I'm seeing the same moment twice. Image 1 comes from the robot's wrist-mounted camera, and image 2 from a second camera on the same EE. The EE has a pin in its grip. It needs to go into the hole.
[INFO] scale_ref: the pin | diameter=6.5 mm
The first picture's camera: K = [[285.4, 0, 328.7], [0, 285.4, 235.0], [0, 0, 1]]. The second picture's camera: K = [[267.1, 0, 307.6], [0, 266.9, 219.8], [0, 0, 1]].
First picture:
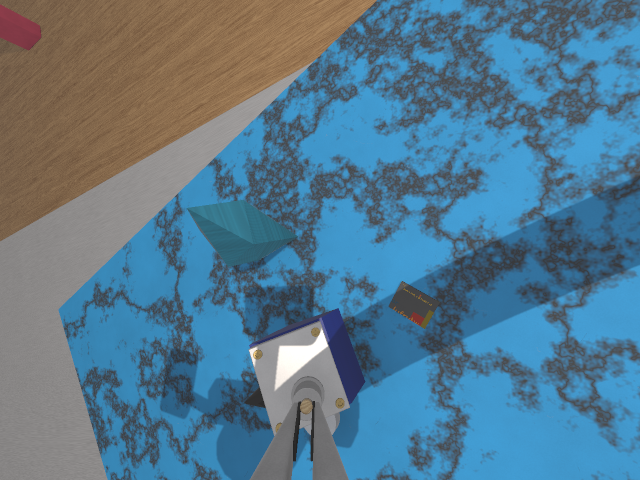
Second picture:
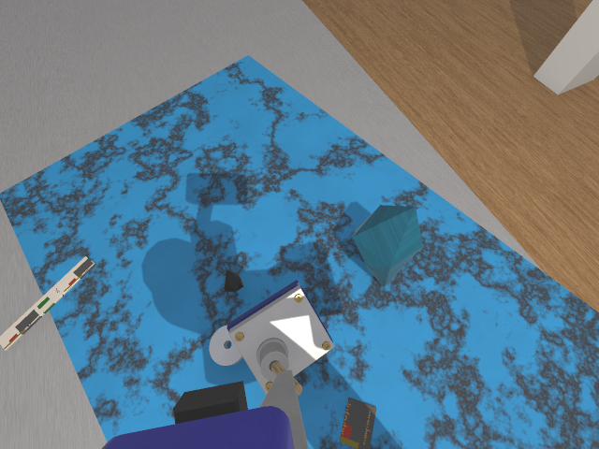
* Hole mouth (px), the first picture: (306, 404)
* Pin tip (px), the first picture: (306, 404)
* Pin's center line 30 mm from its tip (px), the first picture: (306, 406)
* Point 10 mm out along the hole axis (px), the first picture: (306, 410)
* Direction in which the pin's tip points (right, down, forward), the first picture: [-0.06, 0.47, 0.88]
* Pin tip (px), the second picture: (275, 366)
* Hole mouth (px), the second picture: (274, 366)
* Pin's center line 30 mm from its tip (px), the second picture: (295, 388)
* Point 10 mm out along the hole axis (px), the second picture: (276, 373)
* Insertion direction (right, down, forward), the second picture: [-0.22, 0.05, 0.98]
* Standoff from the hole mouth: 1.0 mm
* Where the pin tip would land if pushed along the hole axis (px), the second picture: (275, 365)
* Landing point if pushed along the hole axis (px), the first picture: (306, 403)
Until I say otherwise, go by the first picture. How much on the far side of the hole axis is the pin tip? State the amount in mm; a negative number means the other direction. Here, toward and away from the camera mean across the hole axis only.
-0.4
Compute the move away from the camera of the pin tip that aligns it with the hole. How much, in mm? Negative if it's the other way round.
0.4
